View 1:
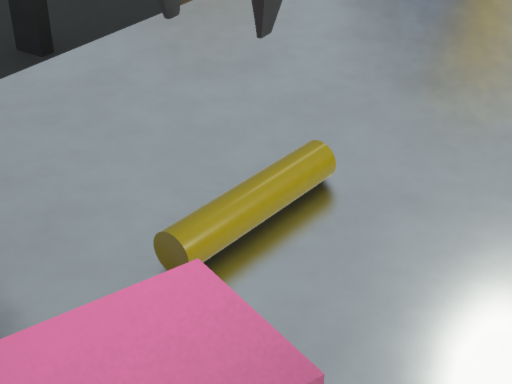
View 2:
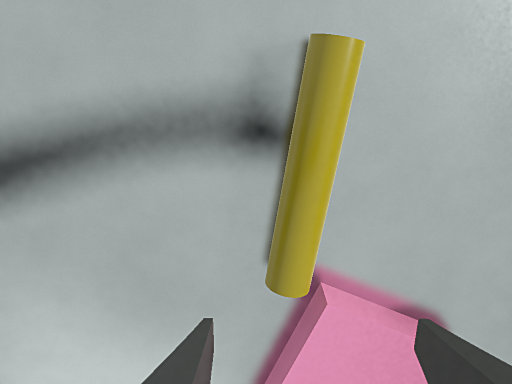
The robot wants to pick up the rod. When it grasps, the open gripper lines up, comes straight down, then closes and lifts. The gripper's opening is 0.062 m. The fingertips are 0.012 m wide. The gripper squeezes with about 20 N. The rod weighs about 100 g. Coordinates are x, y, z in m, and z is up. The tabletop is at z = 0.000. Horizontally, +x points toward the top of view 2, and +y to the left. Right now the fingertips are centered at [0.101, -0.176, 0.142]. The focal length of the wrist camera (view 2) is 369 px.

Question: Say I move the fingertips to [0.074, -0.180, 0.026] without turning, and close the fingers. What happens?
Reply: It slips out of the fingers as they lift.

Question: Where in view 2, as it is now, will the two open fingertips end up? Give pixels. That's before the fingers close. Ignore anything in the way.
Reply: [243, 247] and [342, 247]

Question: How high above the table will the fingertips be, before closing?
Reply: 0.026 m
